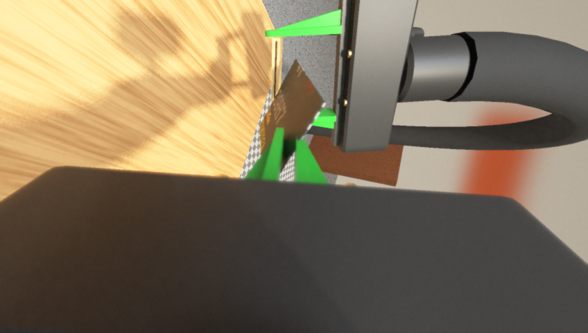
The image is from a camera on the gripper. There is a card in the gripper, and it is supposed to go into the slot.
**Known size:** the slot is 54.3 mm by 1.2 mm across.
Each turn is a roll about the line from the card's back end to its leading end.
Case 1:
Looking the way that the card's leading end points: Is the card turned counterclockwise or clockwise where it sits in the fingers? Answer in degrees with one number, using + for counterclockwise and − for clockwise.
-26

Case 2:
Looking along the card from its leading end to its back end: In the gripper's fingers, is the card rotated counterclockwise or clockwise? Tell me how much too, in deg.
Counterclockwise, 26 degrees
